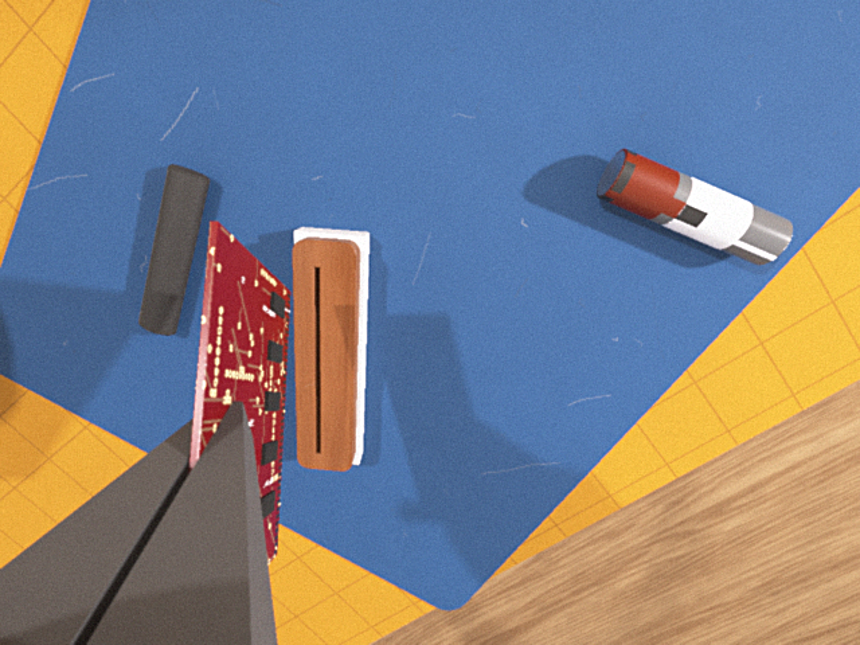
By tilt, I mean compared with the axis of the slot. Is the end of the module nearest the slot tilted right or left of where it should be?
left
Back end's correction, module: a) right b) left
b
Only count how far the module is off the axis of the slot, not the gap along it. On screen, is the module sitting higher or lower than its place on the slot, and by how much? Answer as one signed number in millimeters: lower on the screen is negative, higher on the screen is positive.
+2 mm
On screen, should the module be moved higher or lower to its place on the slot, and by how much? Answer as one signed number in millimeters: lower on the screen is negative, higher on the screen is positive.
-2 mm
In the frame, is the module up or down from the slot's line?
It's up from the line in the frame.
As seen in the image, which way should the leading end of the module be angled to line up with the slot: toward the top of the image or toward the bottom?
top
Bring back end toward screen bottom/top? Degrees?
Toward screen bottom, 29.2°
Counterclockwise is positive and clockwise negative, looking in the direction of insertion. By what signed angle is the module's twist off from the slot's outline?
+4.1°
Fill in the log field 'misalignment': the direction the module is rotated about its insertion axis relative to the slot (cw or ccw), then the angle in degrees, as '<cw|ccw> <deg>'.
ccw 4.1
